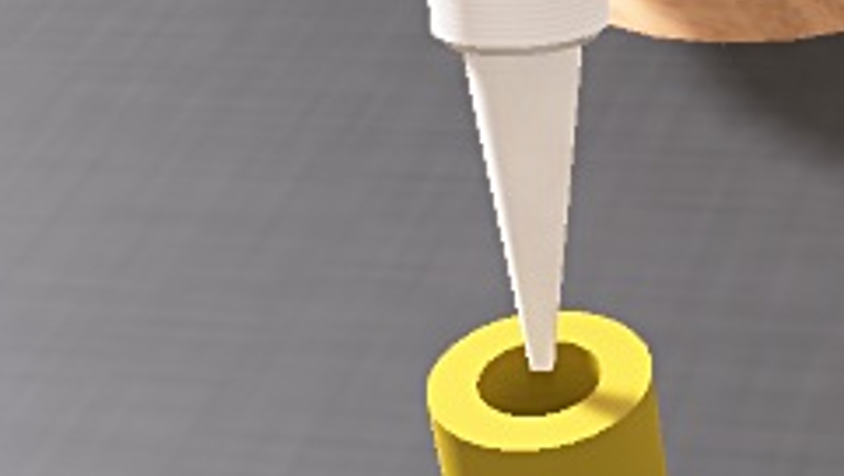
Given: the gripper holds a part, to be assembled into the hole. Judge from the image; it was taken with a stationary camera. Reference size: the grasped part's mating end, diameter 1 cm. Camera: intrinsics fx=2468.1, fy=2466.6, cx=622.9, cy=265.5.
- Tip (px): (542, 366)
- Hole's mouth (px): (539, 377)
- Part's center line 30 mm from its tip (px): (521, 26)
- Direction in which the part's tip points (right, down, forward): [0.04, 0.94, 0.35]
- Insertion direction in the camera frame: [0.12, 0.82, 0.56]
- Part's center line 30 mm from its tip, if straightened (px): (490, 63)
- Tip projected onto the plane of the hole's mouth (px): (544, 382)
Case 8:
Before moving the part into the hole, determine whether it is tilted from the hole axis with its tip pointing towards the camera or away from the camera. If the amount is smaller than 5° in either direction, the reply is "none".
Towards
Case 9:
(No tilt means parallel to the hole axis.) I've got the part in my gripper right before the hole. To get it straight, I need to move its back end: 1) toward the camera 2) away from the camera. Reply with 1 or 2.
1
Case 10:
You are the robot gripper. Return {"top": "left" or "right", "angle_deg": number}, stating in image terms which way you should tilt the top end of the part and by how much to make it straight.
{"top": "left", "angle_deg": 6}
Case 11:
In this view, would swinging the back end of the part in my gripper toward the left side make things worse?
No
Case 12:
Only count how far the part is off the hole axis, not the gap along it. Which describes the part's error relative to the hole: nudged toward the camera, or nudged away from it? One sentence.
It's nudged toward the camera.
